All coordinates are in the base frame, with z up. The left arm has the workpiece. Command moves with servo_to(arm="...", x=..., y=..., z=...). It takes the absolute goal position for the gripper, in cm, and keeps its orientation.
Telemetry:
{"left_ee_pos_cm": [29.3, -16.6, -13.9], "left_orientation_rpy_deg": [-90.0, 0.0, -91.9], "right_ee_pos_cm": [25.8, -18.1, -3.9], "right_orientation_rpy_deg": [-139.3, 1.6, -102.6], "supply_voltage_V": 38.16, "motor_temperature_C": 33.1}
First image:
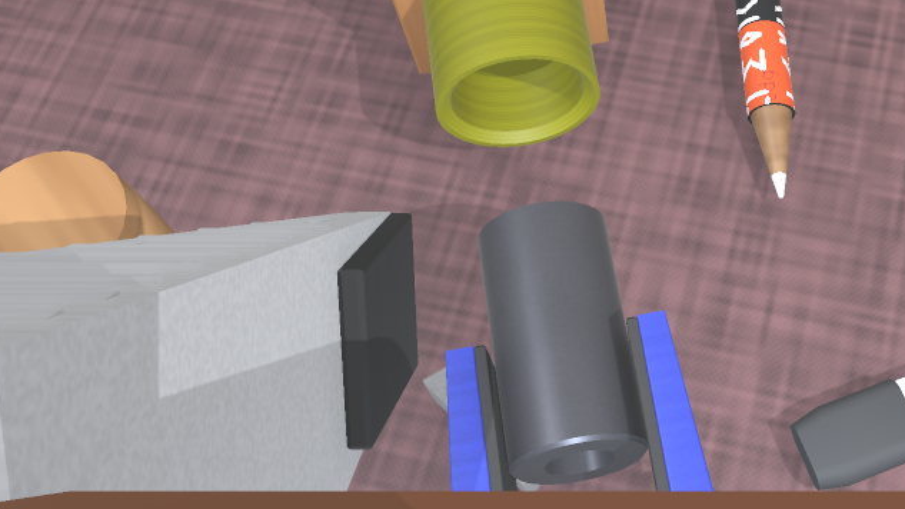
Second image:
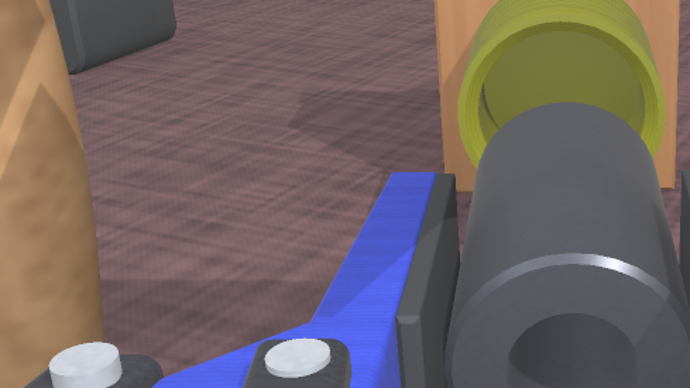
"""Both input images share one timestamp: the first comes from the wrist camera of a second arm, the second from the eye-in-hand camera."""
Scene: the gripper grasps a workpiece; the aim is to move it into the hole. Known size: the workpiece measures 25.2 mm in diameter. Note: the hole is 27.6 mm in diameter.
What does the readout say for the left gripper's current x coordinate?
29.3 cm
